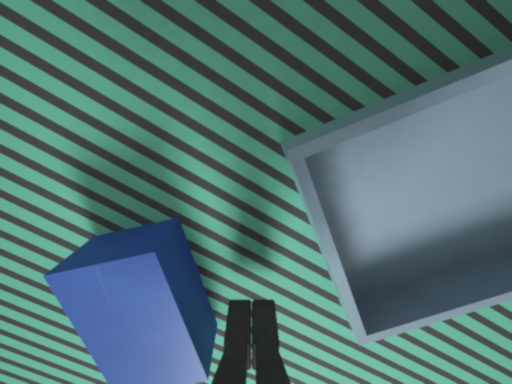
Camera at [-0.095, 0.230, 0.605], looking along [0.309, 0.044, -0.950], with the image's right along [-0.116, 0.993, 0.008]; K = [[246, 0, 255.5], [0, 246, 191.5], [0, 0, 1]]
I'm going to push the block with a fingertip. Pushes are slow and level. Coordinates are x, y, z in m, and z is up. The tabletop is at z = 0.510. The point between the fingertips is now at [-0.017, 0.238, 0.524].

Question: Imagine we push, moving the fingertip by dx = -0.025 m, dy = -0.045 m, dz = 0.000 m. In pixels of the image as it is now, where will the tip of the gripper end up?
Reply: [139, 249]

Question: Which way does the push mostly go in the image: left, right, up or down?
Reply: left

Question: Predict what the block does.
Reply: It slides, and turns counterclockwise by about 30° (seen from above).
